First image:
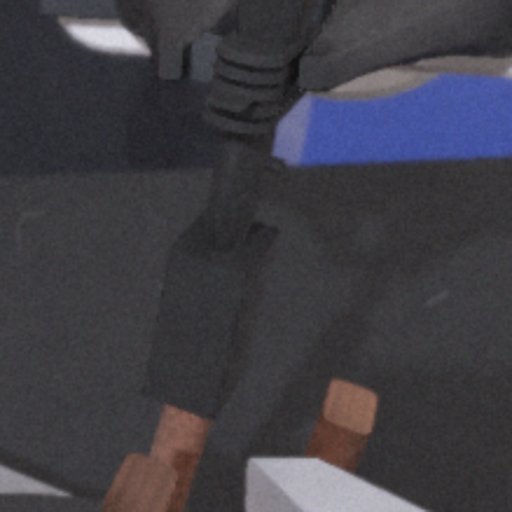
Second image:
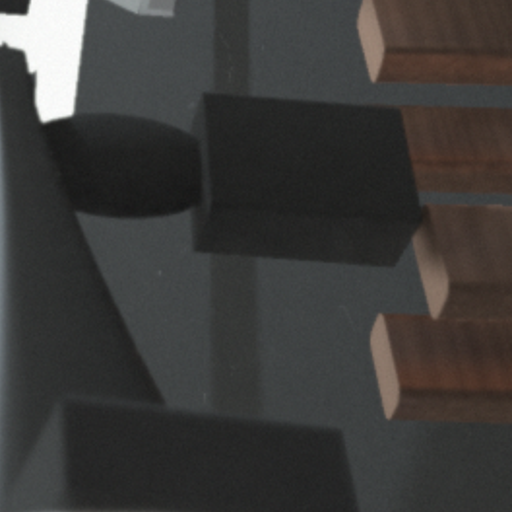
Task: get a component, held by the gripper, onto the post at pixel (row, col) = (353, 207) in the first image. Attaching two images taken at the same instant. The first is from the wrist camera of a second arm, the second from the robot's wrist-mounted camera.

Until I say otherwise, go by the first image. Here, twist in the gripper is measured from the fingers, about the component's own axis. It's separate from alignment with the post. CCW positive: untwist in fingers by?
+6°
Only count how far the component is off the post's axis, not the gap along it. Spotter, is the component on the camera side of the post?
Yes
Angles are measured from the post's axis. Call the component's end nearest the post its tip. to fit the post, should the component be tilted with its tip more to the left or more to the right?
left
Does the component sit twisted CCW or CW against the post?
It sits twisted 5° CW.
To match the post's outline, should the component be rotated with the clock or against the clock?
against
